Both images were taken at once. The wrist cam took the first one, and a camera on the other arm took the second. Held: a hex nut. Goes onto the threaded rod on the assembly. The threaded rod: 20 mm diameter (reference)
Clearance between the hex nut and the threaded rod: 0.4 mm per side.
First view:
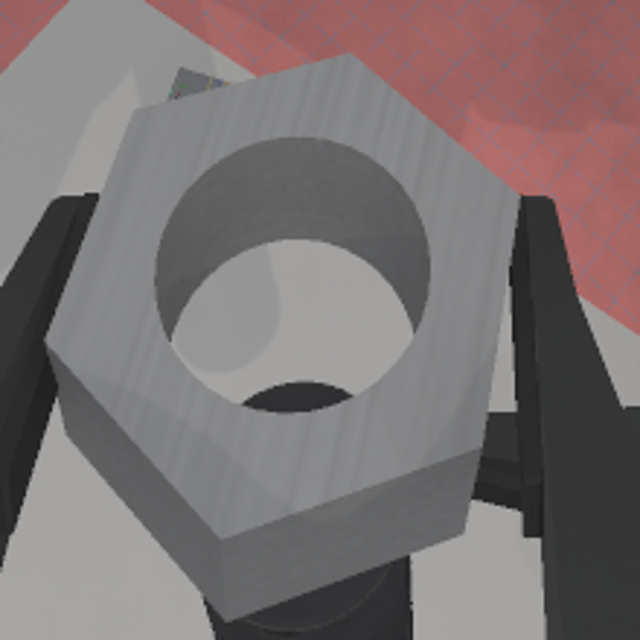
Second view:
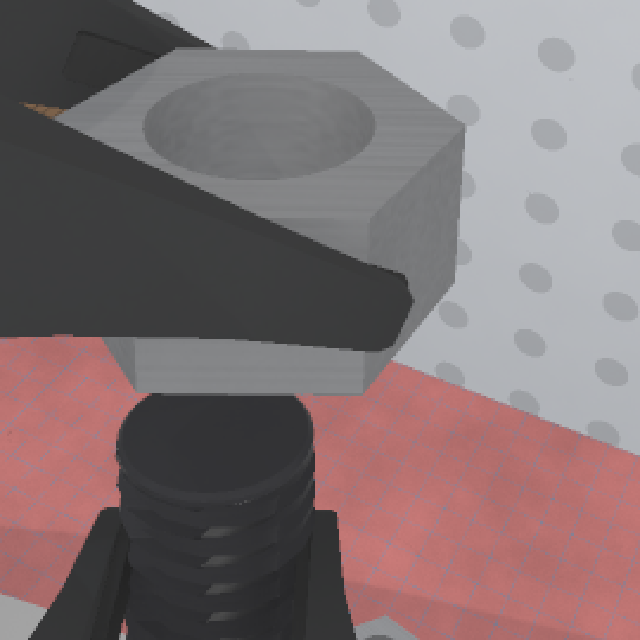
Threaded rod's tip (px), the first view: (297, 496)
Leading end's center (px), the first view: (292, 363)
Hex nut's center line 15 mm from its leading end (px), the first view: (293, 277)
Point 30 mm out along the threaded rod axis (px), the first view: (272, 343)
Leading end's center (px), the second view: (259, 282)
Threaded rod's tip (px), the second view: (215, 428)
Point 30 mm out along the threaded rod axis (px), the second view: (208, 147)
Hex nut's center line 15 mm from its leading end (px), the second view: (260, 141)
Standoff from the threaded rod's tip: 16 mm
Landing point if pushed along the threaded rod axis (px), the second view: (261, 424)
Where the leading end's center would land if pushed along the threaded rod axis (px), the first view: (303, 439)
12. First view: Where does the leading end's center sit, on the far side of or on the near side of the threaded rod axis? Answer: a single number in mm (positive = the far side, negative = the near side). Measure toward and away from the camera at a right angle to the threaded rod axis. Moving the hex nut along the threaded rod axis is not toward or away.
4
